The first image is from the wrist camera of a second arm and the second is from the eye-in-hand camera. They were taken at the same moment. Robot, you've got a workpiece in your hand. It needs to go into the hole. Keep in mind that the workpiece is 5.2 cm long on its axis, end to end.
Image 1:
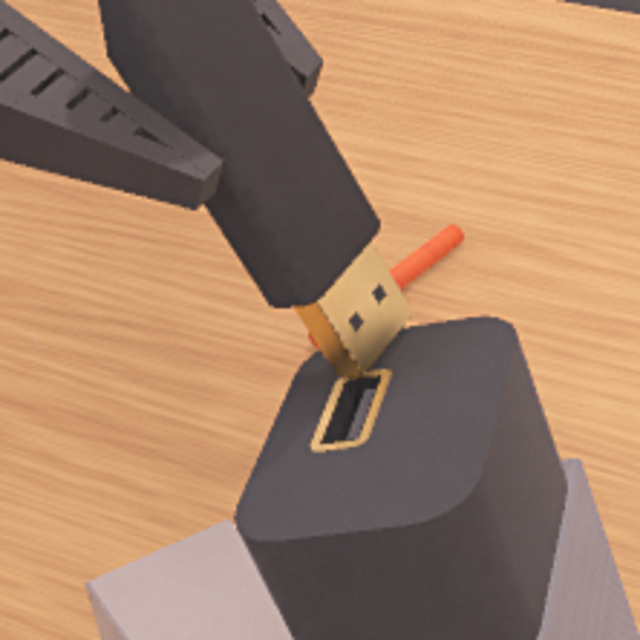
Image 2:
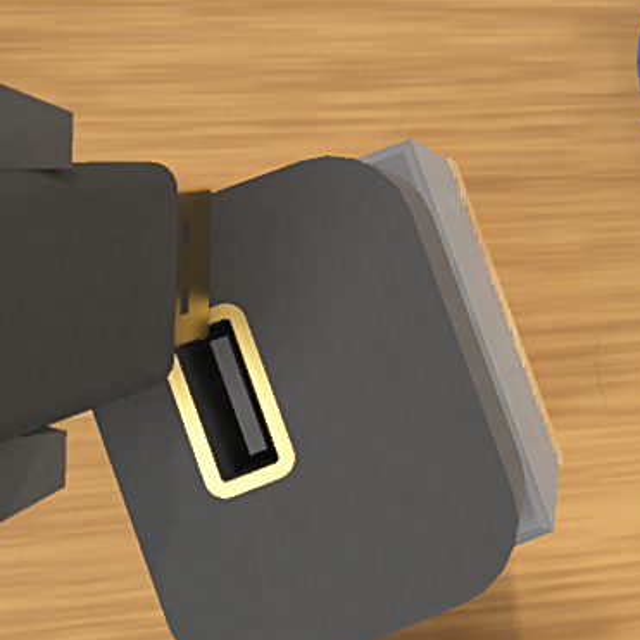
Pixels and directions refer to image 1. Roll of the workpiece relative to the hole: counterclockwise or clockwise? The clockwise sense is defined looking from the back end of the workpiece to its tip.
Clockwise

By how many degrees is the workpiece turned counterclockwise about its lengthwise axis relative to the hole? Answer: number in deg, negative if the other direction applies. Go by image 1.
-21

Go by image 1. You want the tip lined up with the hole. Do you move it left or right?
Left

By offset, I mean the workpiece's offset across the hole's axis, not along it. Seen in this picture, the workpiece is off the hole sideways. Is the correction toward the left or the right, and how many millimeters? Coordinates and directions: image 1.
Toward the left, 5.6 mm

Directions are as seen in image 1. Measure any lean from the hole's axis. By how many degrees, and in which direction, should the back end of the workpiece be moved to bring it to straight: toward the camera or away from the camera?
4°, toward the camera

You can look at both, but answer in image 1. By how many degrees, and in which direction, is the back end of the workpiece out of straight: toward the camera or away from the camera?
4°, away from the camera

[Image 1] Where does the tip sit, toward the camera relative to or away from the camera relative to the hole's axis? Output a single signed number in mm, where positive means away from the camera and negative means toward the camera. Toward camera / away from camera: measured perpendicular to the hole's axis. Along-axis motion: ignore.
+10.1

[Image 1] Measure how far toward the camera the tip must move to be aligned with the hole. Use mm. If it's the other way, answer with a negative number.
+10.1

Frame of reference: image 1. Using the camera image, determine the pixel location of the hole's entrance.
[351, 409]

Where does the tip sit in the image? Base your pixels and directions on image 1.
[376, 345]

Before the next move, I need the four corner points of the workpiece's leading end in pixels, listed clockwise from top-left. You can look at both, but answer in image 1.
[388, 315], [415, 313], [364, 377], [337, 378]

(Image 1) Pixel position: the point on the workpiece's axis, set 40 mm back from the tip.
[201, 61]

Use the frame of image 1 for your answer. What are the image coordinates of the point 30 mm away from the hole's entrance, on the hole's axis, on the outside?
[256, 186]

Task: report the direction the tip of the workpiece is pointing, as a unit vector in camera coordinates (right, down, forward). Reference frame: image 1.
[0.41, 0.75, 0.52]

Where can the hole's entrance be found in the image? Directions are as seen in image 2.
[225, 400]

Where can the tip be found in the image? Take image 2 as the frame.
[182, 261]

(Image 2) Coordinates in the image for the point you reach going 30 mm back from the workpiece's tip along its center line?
[16, 295]

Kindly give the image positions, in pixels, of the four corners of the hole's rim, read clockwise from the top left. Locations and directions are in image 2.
[170, 338], [229, 316], [281, 461], [222, 484]

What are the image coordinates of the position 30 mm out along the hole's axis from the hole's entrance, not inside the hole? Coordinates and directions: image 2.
[142, 438]

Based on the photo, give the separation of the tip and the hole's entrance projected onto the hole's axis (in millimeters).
0.8 mm

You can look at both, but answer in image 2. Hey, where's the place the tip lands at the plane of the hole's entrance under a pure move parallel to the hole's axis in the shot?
[184, 261]

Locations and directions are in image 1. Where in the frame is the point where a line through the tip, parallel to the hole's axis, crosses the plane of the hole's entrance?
[379, 350]

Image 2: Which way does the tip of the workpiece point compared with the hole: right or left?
Right

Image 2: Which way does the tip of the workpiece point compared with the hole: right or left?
Right
